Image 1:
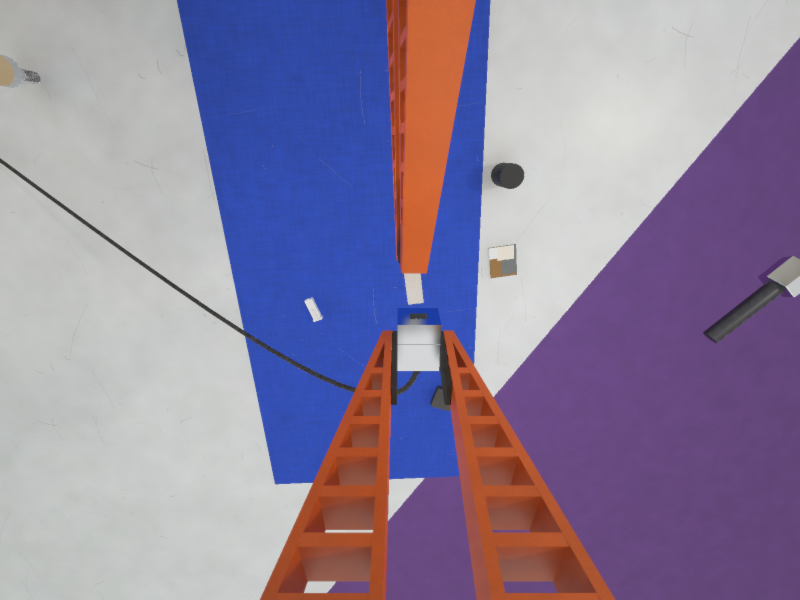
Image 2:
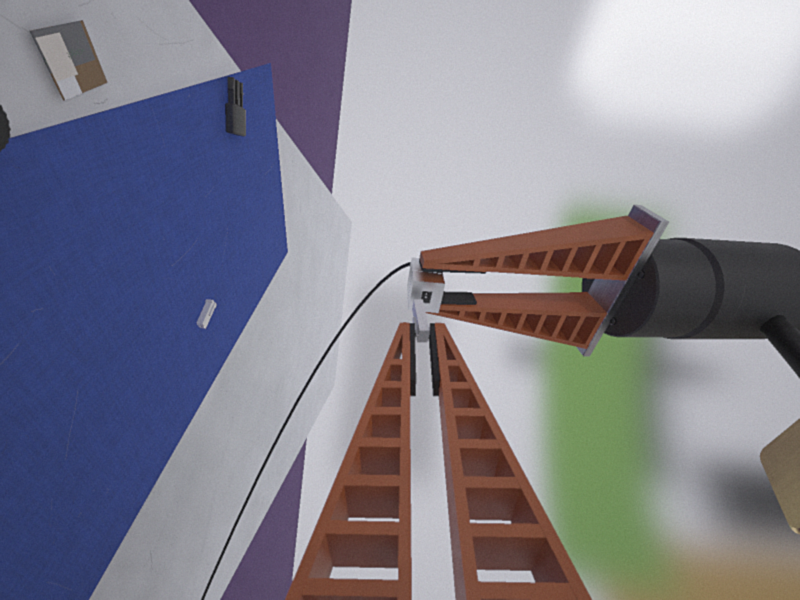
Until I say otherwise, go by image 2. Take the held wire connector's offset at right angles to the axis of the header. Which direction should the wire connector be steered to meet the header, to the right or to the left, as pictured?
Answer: It should be steered to the right.
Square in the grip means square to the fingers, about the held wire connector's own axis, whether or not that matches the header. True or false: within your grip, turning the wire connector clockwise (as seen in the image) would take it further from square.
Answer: True
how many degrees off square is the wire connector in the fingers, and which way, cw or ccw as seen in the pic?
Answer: 6° cw
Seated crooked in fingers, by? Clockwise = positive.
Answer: +6°
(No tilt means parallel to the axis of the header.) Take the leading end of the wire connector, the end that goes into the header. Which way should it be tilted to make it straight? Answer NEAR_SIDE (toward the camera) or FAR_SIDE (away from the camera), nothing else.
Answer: FAR_SIDE
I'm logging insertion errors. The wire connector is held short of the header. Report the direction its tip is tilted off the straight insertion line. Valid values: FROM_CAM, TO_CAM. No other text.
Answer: TO_CAM
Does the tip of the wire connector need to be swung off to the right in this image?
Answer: Yes.
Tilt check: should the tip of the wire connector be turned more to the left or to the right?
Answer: right
